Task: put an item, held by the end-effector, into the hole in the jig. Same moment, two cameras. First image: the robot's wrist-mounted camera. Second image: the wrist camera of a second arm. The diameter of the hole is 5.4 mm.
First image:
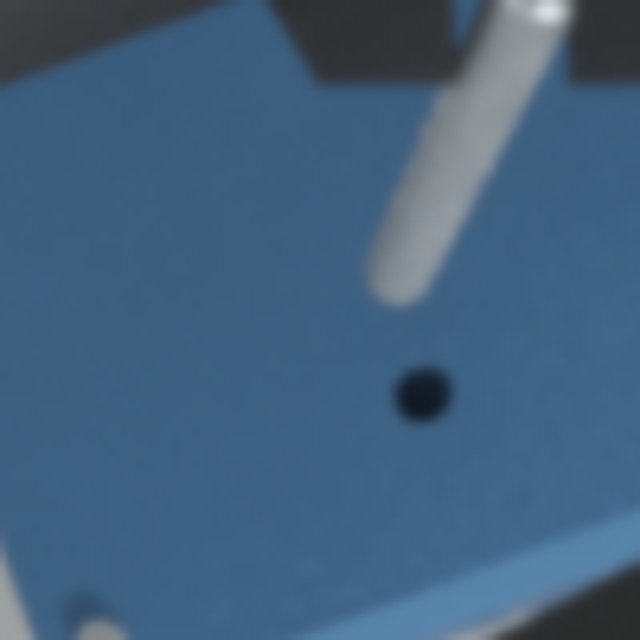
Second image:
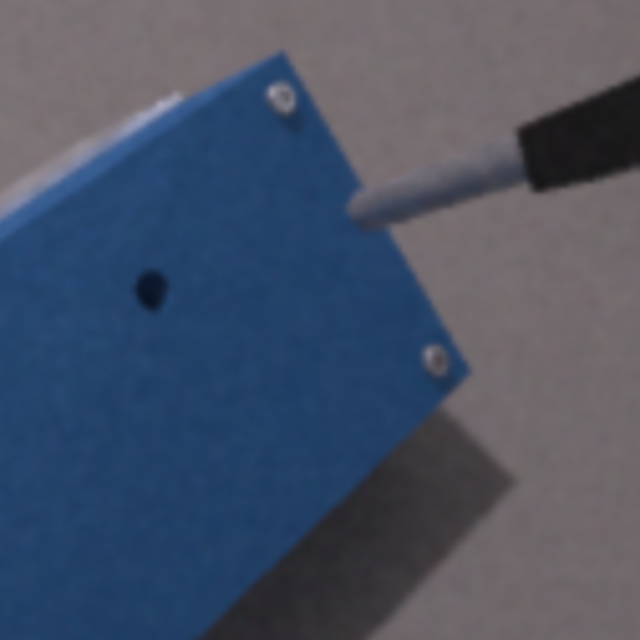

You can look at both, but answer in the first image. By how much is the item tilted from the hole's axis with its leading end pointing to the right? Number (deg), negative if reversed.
-10
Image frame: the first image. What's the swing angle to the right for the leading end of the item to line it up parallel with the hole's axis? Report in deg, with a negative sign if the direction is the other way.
+10
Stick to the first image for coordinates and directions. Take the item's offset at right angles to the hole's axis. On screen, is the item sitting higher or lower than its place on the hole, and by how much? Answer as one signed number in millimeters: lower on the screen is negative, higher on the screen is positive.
-1 mm
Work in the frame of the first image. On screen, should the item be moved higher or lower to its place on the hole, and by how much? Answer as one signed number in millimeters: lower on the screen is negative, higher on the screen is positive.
+1 mm
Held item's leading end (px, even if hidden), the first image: (396, 273)
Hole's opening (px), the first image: (422, 392)
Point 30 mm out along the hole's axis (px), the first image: (408, 304)
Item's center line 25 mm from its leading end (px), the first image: (451, 160)
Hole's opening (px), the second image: (154, 291)
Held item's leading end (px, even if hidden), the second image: (364, 211)
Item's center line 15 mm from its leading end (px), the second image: (439, 186)
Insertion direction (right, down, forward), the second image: [-0.56, 0.22, 0.80]
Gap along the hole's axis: 43 mm
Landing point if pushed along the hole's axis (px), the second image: (154, 282)
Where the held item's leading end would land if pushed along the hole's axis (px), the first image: (418, 404)
